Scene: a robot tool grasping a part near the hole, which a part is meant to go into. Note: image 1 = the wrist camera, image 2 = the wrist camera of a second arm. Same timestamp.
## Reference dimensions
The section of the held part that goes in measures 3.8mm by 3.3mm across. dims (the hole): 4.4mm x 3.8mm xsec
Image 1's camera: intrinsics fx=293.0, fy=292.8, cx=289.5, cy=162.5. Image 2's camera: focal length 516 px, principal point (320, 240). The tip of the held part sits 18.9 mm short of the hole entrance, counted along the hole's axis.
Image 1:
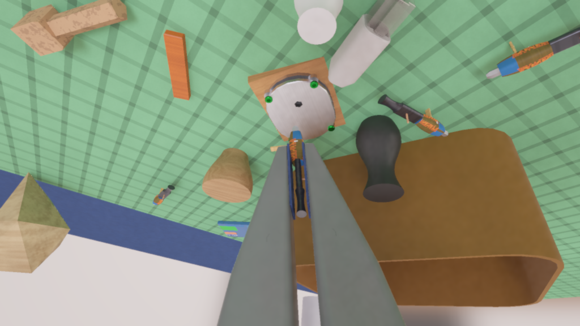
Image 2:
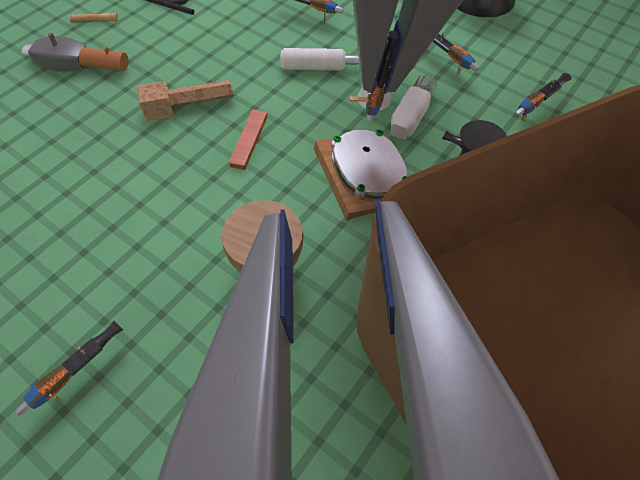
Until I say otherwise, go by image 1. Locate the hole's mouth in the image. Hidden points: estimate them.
(298, 104)
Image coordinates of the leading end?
(295, 126)
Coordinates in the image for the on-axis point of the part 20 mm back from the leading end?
(297, 158)
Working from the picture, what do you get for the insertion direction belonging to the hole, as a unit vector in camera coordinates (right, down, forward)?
[-0.04, -0.80, 0.60]
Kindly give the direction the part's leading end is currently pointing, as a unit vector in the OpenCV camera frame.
[-0.04, -0.80, 0.60]
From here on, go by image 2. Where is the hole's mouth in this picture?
(366, 149)
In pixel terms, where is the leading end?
(369, 119)
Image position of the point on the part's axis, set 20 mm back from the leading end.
(378, 87)
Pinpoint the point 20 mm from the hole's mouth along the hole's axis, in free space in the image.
(374, 121)
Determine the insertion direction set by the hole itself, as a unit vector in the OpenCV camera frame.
[-0.14, 0.57, 0.81]
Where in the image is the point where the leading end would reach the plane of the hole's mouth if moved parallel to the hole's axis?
(361, 145)
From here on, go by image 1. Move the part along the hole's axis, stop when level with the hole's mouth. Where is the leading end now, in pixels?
(293, 101)
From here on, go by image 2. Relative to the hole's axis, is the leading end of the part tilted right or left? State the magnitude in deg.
0.0°
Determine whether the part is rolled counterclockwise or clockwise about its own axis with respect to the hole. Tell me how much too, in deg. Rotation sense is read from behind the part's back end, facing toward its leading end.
Hard to tell from this view: probably between 20.0° clockwise and 24.0° counterclockwise. A closer look or another angle would help.
